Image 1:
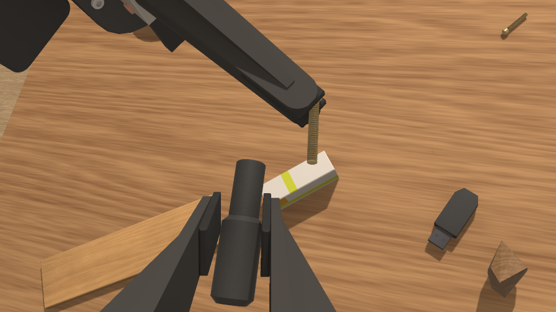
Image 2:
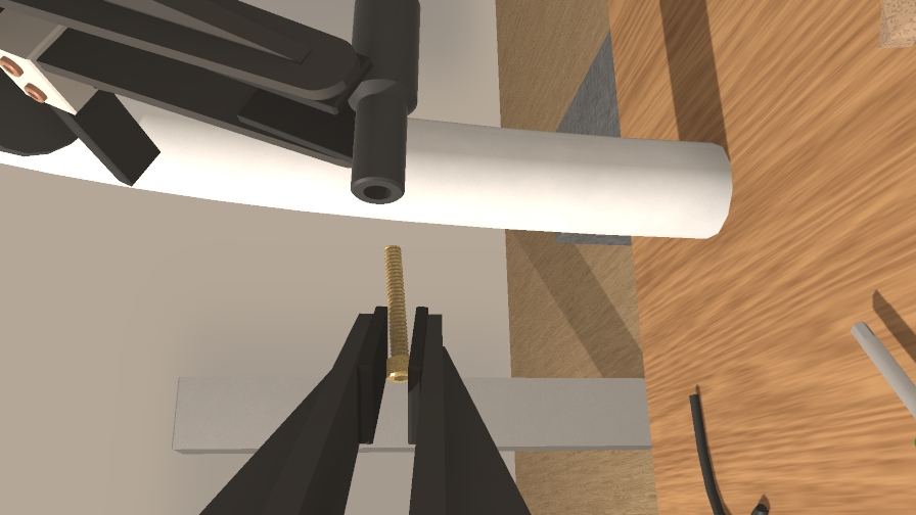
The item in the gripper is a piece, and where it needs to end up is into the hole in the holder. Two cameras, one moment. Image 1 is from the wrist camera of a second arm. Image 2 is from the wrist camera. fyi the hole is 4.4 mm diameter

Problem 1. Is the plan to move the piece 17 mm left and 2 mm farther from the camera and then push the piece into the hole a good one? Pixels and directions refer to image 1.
No. Swing the piece's back end 3.0 degrees right and 6.7 degrees closer to the camera, pivoting on its tip. Then make that move, and guide it straight in.
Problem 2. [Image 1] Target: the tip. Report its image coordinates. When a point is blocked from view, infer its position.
(312, 162)
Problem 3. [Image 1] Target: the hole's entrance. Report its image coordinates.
(251, 162)
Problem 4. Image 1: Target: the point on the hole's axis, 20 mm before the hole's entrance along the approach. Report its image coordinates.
(260, 96)
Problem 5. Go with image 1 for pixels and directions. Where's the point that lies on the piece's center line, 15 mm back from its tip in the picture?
(313, 114)
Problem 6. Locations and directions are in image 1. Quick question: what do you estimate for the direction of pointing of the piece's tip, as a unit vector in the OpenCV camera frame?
[-0.06, 0.92, -0.38]
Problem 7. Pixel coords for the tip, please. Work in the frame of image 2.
(392, 248)
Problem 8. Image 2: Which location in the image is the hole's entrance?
(377, 192)
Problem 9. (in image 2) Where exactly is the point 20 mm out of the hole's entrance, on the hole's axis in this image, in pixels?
(370, 316)
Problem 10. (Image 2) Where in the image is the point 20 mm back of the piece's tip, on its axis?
(400, 358)
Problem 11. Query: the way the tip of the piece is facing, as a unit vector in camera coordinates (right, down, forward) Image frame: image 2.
[-0.10, -0.88, 0.47]
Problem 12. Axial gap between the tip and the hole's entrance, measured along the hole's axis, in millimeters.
2 mm
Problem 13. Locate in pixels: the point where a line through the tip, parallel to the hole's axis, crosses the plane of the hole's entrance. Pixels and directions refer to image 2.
(392, 240)
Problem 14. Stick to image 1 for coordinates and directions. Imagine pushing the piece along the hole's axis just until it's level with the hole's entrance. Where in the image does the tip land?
(311, 168)
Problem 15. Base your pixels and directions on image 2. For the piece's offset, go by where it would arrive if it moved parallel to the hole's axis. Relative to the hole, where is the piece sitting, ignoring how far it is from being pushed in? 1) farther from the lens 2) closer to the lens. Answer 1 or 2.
1
